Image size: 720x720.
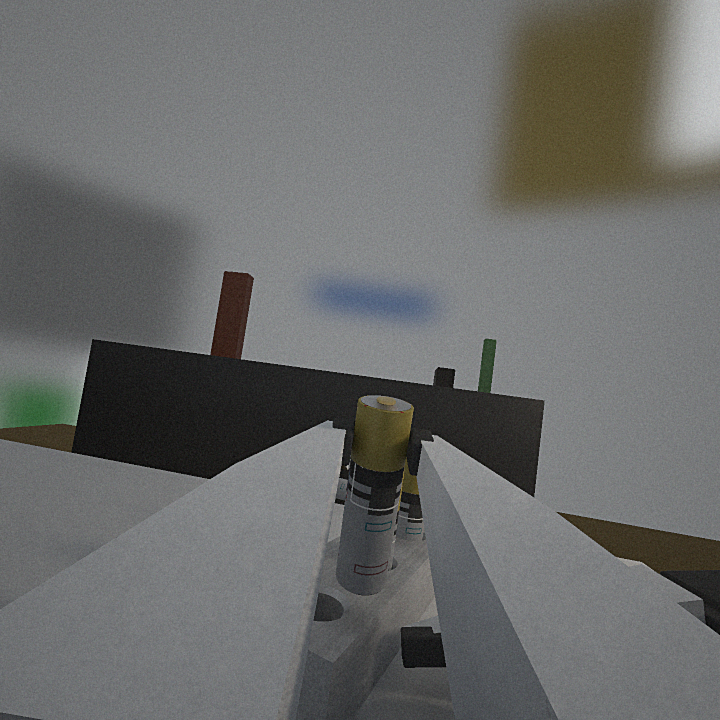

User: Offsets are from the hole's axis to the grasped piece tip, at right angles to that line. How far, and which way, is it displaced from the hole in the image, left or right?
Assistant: 13.9 mm right
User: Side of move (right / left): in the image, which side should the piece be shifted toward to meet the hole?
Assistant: Left
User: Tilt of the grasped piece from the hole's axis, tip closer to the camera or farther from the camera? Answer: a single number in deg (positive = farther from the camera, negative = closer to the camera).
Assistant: +14
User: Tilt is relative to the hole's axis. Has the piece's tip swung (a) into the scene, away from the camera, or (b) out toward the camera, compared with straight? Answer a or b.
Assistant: a
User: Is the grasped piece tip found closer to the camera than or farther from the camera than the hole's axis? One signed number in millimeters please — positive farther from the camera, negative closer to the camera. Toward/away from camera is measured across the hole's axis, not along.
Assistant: +3.7
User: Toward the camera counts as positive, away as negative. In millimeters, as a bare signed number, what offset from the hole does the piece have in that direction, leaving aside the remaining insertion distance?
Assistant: -3.7
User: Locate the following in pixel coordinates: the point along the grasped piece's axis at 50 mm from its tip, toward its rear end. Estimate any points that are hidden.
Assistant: (379, 445)
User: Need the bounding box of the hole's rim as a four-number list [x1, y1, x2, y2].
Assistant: [290, 586, 344, 617]
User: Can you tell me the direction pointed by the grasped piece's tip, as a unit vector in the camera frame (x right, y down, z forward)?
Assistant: [-0.12, 0.98, 0.18]
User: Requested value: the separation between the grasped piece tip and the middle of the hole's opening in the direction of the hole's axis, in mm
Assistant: 8.9 mm
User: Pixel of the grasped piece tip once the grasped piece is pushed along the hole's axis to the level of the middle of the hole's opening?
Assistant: (357, 602)
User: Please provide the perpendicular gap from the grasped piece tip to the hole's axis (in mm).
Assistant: 14.4 mm
